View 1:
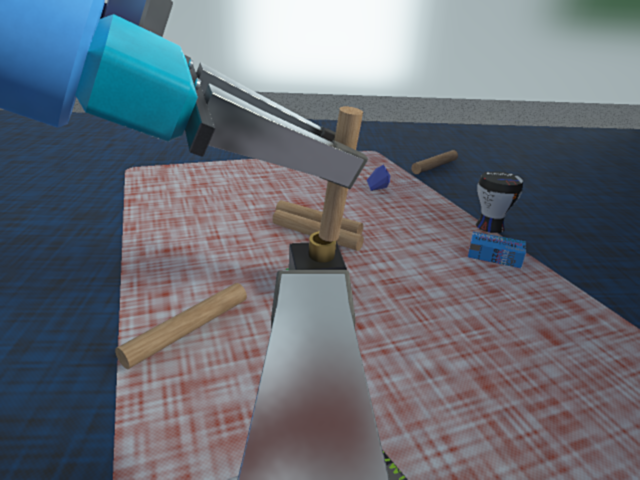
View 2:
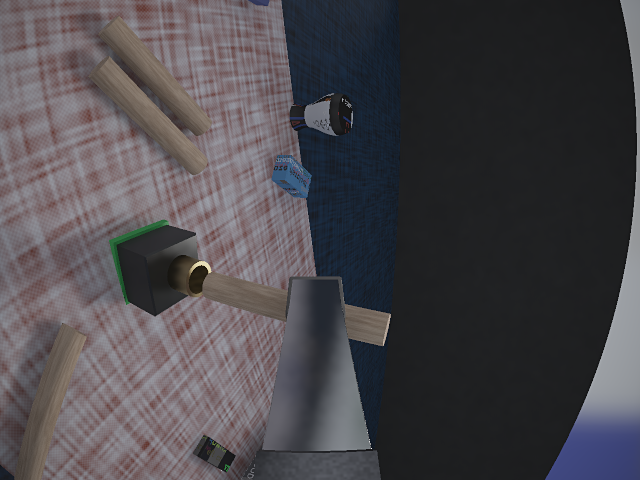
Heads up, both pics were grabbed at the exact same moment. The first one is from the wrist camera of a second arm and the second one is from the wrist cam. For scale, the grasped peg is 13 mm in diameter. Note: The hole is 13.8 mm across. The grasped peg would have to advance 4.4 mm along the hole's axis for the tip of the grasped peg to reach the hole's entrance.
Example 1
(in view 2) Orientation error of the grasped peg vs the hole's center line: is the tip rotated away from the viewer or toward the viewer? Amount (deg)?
toward, 3°
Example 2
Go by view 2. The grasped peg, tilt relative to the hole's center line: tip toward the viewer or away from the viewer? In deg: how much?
toward, 3°
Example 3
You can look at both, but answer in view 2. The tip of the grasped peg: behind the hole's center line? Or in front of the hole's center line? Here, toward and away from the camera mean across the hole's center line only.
behind
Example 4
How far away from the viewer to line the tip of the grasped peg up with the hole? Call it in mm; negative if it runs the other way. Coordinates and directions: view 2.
-4.3
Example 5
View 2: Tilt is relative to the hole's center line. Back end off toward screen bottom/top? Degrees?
Toward screen top, 3°
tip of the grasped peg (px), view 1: [328, 235]
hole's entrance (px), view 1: [322, 238]
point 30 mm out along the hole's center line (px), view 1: [325, 198]
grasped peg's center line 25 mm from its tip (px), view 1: [334, 201]
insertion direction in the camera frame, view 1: [-0.07, 0.82, 0.57]
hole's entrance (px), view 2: [199, 279]
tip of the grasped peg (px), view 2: [210, 285]
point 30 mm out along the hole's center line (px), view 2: [250, 298]
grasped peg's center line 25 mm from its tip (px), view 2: [256, 298]
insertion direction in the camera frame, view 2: [-0.91, -0.21, 0.36]
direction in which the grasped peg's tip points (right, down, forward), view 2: [-0.94, -0.17, 0.30]
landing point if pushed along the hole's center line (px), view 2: [204, 282]
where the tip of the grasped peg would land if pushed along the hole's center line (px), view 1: [328, 241]
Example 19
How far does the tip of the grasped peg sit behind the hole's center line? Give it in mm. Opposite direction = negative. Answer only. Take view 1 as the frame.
-2.2
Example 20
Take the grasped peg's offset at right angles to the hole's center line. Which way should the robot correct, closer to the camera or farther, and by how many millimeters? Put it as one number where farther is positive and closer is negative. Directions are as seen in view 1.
+2.2 mm
